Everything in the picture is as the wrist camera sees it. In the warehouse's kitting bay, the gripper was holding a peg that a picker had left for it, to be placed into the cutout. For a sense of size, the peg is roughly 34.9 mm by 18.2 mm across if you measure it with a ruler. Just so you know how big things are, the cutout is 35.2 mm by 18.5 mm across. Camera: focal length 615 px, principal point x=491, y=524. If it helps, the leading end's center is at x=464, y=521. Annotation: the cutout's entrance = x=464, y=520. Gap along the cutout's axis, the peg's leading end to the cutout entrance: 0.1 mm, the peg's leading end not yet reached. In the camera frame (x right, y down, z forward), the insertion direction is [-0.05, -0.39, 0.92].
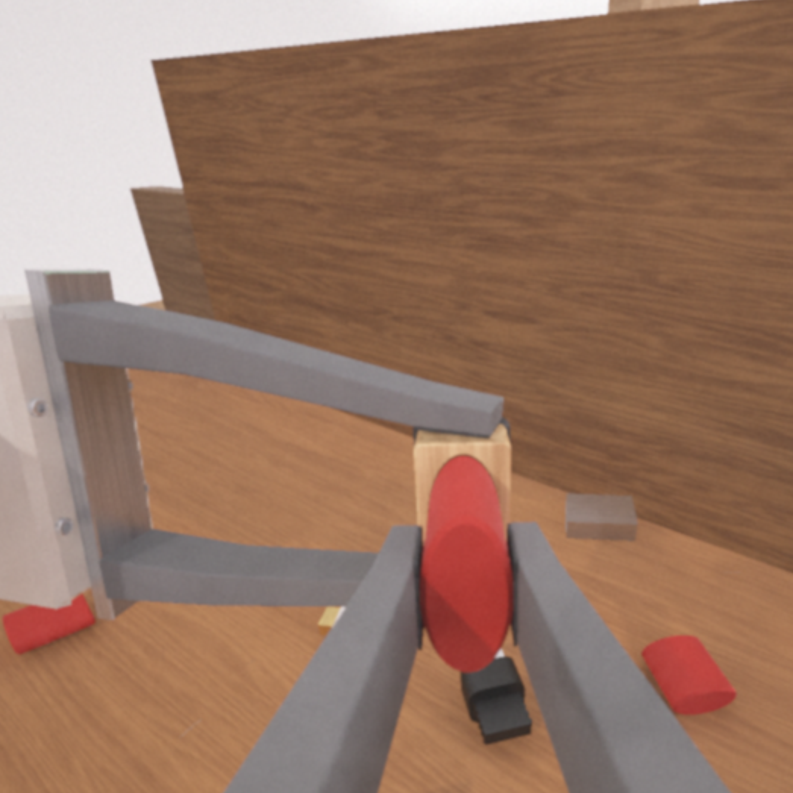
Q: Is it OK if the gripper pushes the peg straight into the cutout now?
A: Yes. It's lined up and straight, so guide it straight in.
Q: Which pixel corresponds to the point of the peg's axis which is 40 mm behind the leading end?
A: x=467, y=600
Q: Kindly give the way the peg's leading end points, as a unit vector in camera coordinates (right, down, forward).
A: [-0.05, -0.39, 0.92]
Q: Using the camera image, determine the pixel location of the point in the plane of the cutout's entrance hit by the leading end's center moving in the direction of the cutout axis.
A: x=464, y=520
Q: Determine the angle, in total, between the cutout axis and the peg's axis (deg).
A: 0.0°
